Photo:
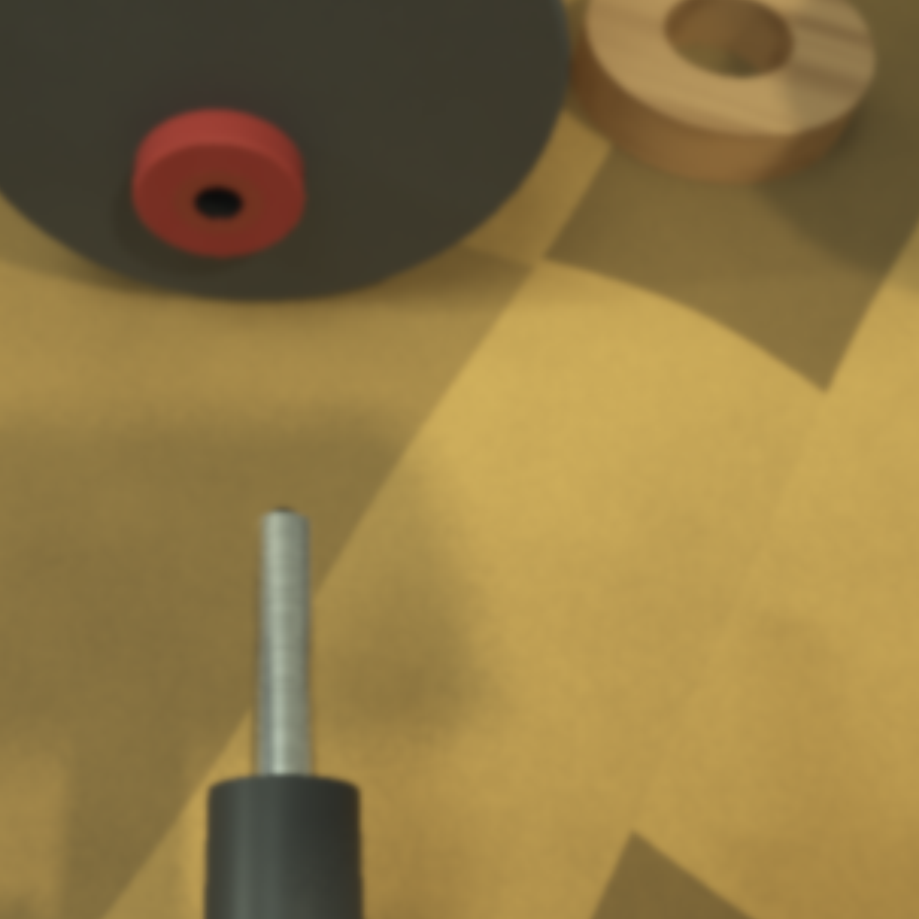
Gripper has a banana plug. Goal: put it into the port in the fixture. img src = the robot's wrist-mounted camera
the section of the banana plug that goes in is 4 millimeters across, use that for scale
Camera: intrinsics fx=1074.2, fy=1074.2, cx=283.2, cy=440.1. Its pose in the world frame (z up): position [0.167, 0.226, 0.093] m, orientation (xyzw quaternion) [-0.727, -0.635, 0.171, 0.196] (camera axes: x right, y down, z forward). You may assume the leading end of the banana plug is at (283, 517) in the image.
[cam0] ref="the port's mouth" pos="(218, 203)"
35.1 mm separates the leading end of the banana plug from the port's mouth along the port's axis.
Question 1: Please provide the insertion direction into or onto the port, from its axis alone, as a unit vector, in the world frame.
[-0.99, 0.13, 0.00]
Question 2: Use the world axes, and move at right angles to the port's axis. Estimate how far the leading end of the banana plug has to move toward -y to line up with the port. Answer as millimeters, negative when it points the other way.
5.8
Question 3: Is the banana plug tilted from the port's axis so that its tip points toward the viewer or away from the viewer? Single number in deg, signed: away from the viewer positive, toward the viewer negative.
0
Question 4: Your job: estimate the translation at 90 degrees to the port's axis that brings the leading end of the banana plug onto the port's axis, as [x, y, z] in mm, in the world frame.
[-0.8, -5.8, -7.6]
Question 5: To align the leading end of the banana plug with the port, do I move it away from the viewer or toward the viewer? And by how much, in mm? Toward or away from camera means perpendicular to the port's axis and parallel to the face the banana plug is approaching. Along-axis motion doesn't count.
7.8 mm away
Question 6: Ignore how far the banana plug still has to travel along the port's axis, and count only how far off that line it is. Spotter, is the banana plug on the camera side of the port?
Yes
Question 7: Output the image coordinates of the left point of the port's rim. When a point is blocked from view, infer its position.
(193, 202)
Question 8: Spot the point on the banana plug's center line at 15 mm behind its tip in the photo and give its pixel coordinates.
(283, 740)
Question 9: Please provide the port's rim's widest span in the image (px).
51
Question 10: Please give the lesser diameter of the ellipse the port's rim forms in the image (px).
35
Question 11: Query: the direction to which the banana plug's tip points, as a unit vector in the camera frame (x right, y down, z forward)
[0.00, -0.86, 0.50]
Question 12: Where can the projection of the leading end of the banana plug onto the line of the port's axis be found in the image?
(204, 562)
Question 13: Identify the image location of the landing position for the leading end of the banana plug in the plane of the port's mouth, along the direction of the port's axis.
(283, 140)
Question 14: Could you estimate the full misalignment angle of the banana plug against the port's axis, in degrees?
0
